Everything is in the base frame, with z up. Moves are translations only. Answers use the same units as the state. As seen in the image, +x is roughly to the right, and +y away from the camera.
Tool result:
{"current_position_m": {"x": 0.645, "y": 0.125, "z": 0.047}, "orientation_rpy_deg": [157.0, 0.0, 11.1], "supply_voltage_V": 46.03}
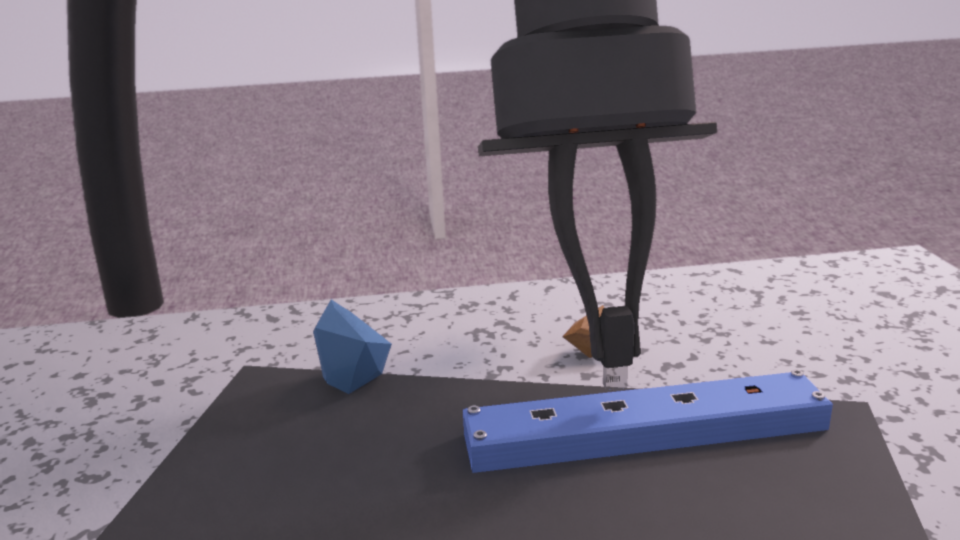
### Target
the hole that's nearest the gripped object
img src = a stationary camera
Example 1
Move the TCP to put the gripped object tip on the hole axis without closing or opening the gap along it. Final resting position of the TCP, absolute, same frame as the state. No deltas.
{"x": 0.645, "y": 0.125, "z": 0.047}
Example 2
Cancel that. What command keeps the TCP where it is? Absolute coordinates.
{"x": 0.645, "y": 0.125, "z": 0.047}
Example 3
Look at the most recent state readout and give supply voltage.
46.03 V
